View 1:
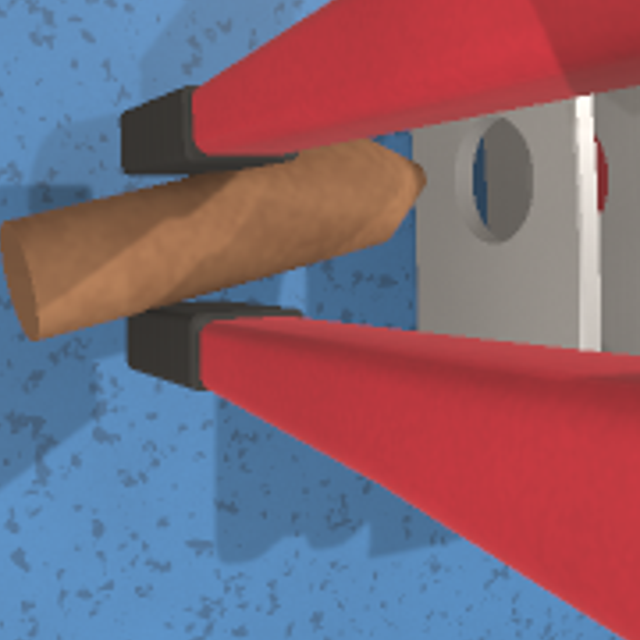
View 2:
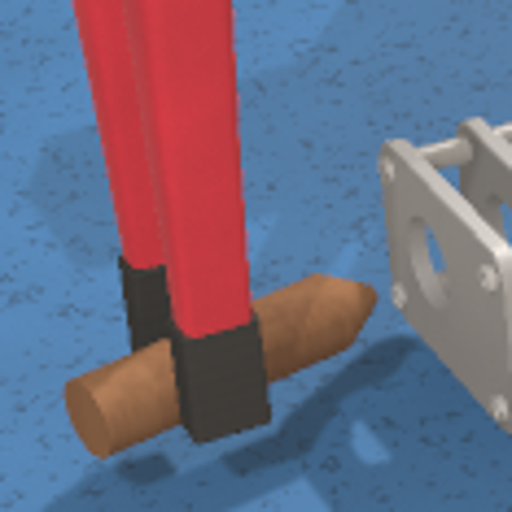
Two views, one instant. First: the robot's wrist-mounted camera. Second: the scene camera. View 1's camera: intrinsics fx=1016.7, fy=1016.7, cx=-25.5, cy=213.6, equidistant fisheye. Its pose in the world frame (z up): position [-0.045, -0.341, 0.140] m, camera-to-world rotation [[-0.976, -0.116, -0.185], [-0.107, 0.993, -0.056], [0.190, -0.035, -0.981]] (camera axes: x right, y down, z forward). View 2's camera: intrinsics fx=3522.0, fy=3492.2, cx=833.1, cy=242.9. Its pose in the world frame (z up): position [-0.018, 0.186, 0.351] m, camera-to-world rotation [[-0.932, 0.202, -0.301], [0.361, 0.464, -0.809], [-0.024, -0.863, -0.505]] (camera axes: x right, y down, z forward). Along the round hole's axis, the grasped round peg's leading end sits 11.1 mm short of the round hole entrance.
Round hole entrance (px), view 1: (492, 179)
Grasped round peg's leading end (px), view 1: (418, 176)
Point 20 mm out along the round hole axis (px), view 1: (381, 180)
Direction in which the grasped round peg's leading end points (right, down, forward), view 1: [0.96, -0.23, 0.18]
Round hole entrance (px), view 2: (428, 263)
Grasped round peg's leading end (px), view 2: (372, 293)
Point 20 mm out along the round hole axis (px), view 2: (326, 292)
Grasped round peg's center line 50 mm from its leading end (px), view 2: (135, 398)
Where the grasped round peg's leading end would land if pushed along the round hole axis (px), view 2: (428, 277)
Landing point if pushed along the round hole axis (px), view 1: (477, 176)

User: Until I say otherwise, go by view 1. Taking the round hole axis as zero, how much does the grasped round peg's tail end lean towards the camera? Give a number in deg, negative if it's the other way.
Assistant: 0

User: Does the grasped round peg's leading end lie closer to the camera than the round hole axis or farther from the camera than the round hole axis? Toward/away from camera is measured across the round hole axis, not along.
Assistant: Farther

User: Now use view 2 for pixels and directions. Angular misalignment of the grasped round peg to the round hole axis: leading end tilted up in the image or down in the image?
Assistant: Up

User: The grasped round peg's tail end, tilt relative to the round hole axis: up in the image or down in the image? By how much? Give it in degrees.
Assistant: Down, 7 degrees
